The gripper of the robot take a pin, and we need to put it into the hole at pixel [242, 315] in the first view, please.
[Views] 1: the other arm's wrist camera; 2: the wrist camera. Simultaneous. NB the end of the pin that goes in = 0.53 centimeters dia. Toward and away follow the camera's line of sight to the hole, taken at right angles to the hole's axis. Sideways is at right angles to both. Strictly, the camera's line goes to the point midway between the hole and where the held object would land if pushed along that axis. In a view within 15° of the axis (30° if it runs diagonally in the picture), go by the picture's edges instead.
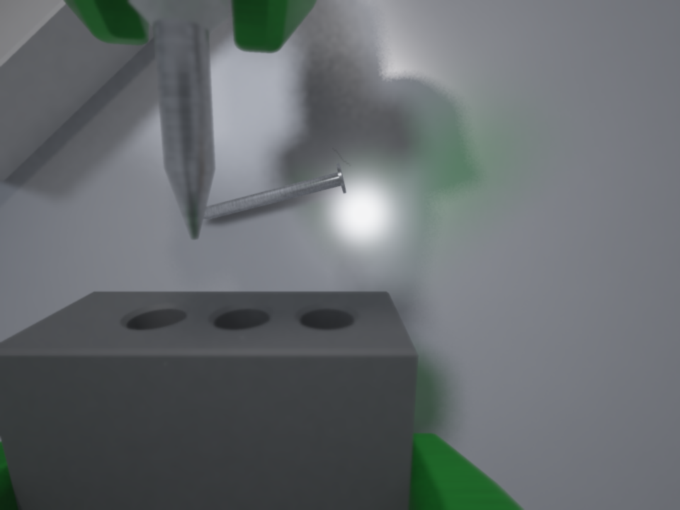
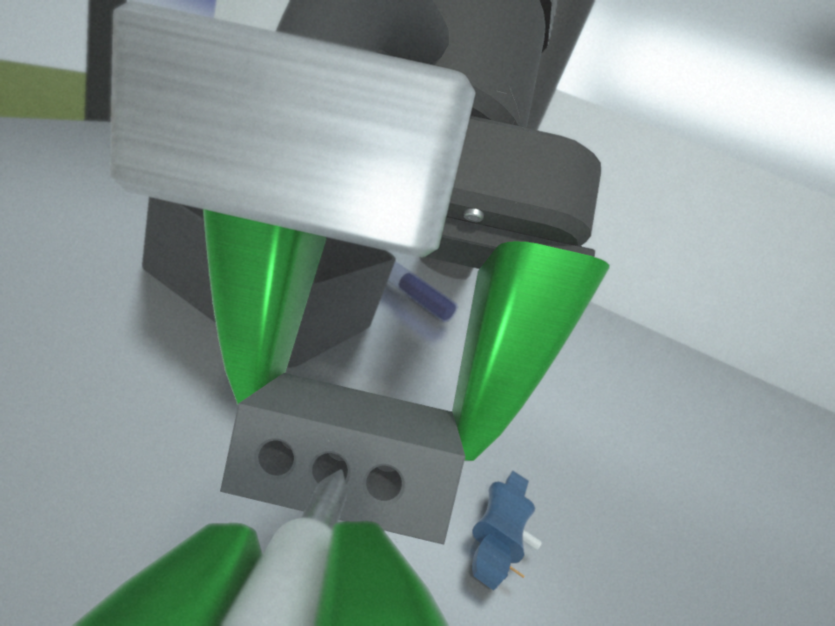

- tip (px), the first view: [194, 238]
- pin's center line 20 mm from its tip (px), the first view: [182, 48]
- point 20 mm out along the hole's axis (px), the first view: [233, 169]
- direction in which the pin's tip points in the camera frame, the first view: [-0.02, 0.98, 0.21]
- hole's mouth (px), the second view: [329, 471]
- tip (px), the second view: [340, 471]
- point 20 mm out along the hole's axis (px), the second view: [305, 522]
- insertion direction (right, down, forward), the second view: [0.03, -0.04, 1.00]
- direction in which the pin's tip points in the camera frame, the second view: [0.05, -0.06, 1.00]
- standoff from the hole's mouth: 12.3 mm
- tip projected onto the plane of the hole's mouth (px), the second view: [350, 446]
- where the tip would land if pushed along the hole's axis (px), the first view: [203, 336]
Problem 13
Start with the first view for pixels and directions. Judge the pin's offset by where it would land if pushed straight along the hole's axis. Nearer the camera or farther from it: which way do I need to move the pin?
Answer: Farther from it.
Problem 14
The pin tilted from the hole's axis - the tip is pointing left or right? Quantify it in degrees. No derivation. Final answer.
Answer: left, 1 deg
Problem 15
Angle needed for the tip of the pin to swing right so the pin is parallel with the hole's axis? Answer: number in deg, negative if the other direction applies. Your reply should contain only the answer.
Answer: 1
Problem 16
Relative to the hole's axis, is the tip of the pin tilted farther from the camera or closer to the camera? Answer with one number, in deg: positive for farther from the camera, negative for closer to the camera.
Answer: -1
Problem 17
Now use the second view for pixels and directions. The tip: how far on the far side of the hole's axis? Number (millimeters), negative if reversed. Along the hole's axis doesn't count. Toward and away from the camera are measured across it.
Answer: -6.9
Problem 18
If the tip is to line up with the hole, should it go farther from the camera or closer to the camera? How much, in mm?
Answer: farther, 6.9 mm
